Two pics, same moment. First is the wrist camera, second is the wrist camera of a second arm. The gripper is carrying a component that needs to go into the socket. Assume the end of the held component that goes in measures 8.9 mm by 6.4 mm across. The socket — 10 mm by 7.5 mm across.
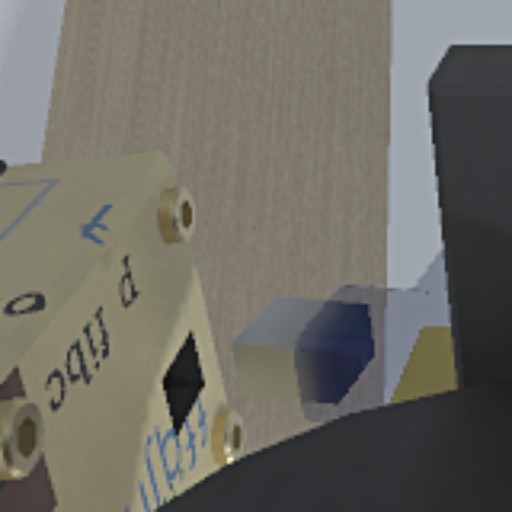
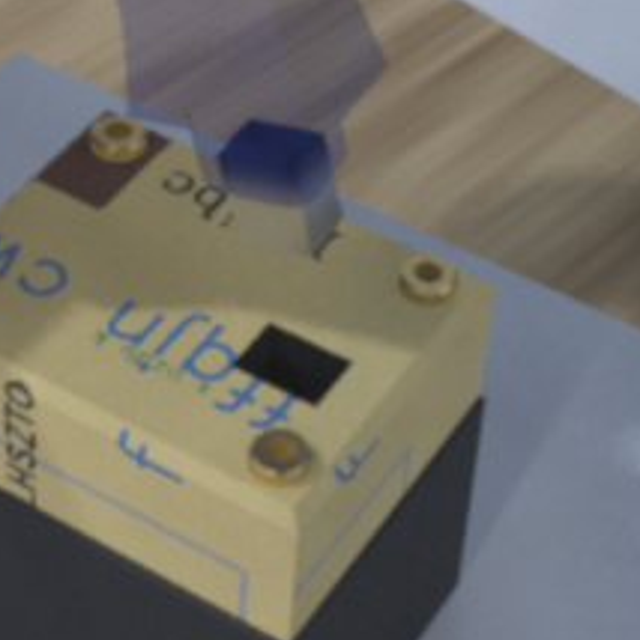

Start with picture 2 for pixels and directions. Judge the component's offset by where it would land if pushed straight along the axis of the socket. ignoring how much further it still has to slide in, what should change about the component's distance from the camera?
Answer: make it closer

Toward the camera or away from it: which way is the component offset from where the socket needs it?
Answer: Away

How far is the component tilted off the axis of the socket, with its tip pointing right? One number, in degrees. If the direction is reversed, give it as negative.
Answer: +14

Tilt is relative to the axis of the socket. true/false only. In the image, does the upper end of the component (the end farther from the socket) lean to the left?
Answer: true

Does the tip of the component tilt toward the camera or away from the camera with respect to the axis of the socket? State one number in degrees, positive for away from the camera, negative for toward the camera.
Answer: -4

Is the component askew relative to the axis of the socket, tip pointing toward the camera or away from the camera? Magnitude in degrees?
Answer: Toward, 4°

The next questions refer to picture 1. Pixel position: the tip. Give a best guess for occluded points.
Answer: [256, 344]

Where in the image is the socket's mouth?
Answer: [184, 382]

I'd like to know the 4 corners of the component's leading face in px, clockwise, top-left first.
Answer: [272, 298], [280, 345], [239, 392], [231, 343]

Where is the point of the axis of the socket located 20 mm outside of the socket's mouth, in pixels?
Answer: [367, 363]

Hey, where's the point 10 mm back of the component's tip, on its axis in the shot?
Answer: [345, 352]

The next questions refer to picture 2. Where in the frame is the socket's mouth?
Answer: [292, 364]

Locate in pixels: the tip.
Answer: [291, 230]

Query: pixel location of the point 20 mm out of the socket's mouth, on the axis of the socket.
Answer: [303, 218]

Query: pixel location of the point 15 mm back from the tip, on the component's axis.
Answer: [262, 111]

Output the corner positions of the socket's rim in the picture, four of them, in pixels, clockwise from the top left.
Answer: [269, 321], [354, 362], [315, 408], [229, 365]

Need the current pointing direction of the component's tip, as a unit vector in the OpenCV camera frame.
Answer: [0.21, 0.83, 0.51]

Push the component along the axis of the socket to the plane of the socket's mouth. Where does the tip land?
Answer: [285, 304]

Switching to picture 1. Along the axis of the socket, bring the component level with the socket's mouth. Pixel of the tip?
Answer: [155, 354]

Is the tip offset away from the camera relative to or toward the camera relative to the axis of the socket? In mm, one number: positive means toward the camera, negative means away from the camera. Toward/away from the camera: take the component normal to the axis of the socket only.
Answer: +7.8

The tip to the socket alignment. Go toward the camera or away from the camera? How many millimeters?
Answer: Away, 7.8 mm

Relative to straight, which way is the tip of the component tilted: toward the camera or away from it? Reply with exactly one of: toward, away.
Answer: away

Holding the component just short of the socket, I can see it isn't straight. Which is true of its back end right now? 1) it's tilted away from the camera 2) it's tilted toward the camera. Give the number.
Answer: 2
